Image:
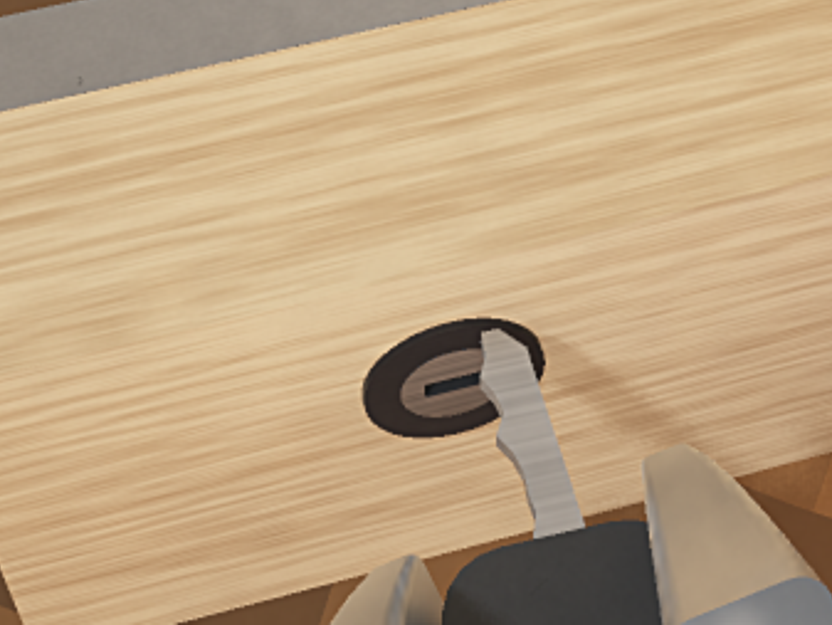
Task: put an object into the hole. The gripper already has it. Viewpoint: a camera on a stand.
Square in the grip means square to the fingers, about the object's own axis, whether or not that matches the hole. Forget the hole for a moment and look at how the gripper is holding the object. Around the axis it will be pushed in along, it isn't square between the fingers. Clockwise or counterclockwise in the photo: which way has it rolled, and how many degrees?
clockwise, 19 degrees

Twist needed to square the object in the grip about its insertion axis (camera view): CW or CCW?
CCW

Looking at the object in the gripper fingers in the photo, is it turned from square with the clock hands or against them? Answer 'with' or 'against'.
with

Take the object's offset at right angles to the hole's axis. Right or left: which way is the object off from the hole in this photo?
It's off to the right.

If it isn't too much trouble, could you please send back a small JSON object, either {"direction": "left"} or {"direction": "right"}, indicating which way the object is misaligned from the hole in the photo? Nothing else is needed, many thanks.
{"direction": "right"}

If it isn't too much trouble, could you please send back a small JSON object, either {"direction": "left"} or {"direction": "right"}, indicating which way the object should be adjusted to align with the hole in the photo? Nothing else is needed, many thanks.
{"direction": "left"}

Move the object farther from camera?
Yes
